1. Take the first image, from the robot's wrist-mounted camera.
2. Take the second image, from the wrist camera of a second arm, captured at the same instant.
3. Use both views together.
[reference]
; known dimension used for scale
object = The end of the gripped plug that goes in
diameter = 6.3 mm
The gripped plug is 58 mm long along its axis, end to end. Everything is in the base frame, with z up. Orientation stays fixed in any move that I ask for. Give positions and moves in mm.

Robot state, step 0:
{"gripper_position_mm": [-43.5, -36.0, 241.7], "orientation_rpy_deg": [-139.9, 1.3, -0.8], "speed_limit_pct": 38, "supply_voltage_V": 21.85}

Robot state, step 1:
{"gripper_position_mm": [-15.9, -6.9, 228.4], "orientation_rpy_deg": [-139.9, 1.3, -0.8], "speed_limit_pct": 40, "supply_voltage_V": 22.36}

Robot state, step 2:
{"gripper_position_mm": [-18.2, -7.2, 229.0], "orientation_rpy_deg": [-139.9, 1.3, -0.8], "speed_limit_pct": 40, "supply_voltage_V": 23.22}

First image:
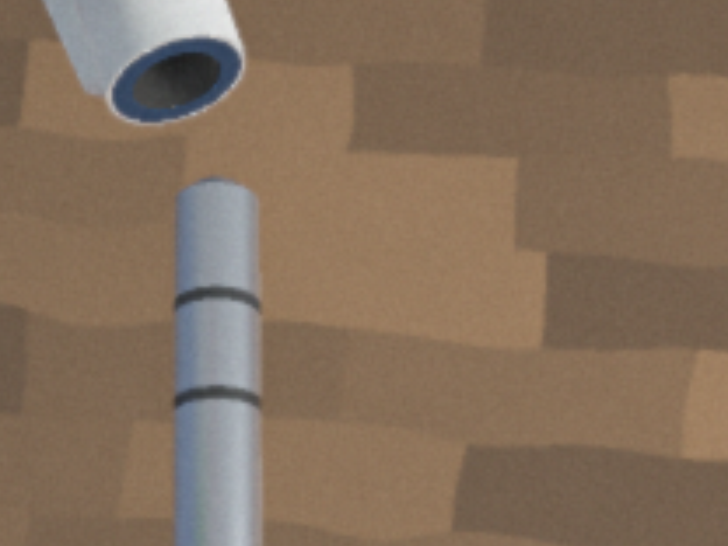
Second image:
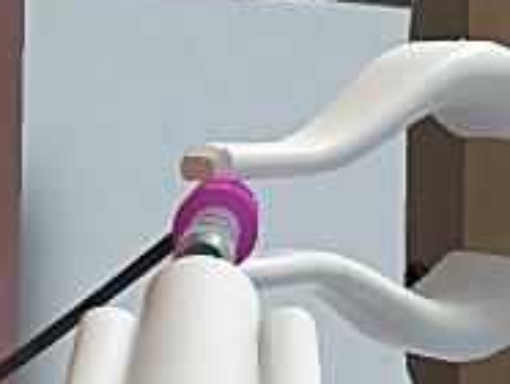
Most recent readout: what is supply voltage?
23.22 V

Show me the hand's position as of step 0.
[-43.5, -36.0, 241.7]

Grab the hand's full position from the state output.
[-18.2, -7.2, 229.0]

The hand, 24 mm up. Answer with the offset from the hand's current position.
[0.0, 0.0, 24.0]
